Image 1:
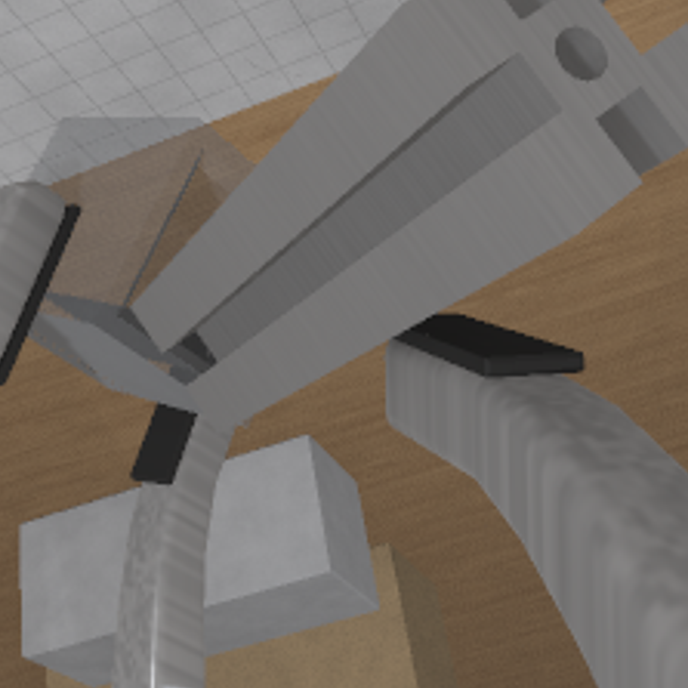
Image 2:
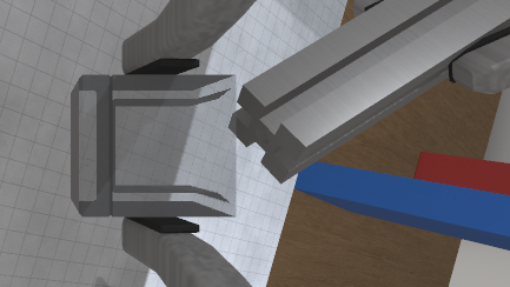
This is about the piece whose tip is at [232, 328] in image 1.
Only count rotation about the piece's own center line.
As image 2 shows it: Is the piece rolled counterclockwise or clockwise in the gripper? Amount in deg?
clockwise, 29.3 degrees

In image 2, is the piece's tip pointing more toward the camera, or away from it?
toward

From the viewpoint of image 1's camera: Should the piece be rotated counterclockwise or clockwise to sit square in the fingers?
clockwise

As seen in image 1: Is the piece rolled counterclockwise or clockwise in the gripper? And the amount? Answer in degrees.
counterclockwise, 29.3 degrees

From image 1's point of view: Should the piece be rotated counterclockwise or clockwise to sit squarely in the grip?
clockwise
